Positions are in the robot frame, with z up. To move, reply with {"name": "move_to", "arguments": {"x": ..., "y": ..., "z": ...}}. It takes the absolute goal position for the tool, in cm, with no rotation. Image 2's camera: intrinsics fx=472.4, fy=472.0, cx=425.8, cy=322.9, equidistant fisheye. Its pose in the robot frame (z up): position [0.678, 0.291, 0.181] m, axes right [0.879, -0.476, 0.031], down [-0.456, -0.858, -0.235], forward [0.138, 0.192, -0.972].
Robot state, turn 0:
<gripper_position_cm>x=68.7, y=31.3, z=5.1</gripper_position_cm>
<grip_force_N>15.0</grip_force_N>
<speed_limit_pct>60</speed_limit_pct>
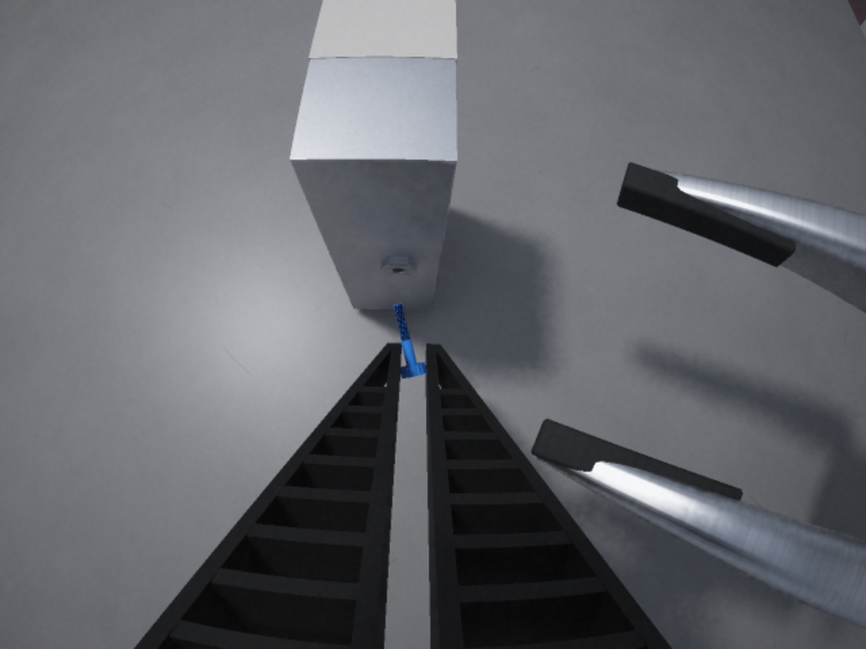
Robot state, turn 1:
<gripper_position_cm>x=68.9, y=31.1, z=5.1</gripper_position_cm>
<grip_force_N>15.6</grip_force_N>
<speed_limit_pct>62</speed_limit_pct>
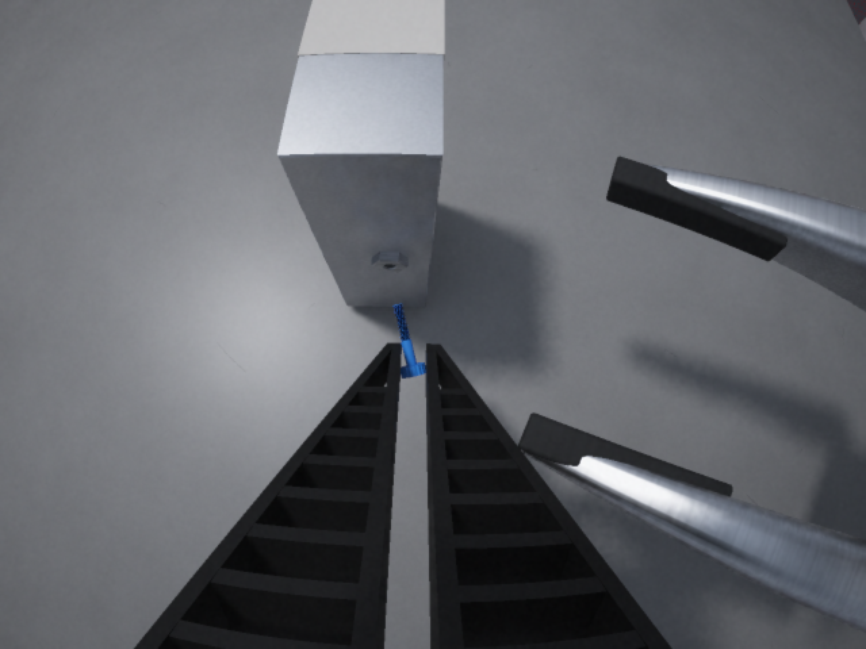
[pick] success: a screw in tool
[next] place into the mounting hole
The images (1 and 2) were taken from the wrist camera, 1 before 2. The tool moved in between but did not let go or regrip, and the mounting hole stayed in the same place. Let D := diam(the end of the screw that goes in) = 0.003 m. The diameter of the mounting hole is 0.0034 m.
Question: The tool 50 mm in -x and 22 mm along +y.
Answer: {"name": "move_to", "arguments": {"x": 63.9, "y": 33.3, "z": 5.1}}
